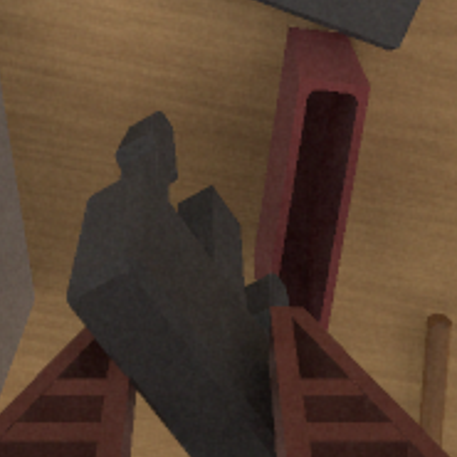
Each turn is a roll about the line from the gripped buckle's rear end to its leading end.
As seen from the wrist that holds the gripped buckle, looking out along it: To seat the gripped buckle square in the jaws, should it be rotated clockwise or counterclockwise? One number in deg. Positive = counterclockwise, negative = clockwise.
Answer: -32
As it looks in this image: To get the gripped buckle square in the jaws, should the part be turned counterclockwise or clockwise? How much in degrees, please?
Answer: clockwise, 32 deg
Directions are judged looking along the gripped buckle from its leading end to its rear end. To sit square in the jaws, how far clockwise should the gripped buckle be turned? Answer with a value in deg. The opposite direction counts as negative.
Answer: -32
